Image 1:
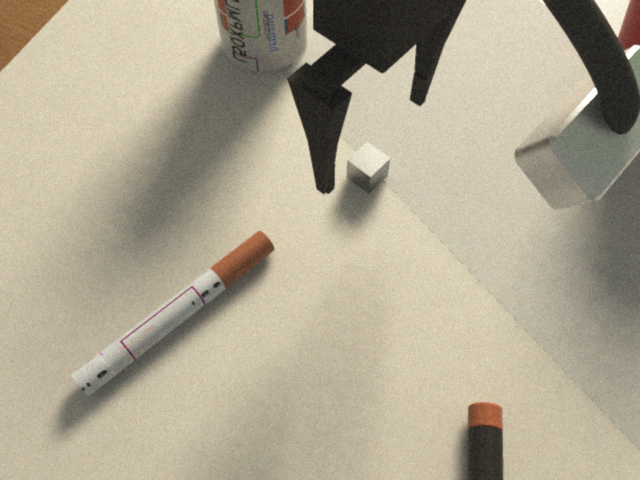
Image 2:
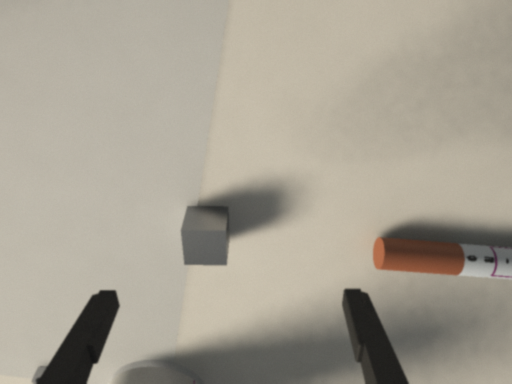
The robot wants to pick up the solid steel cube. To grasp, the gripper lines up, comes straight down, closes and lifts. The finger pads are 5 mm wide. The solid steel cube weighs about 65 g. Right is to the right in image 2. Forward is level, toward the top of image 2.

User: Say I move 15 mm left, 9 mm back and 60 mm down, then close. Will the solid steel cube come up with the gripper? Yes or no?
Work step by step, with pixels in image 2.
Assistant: Open fingertips: (126, 222) and (287, 221)
Their height above the table: 4 mm
Way in: clear.
The fingers overlap it by 16 mm from their tips.
Width at the pads: 19 mm
Once gripped, the pads press on it head-on.
Weight: about 65 g
Center of mass: (206, 235), 3 mm horizontally from the middle of where it's gripped
The pads can hold that.
Answer: Yes
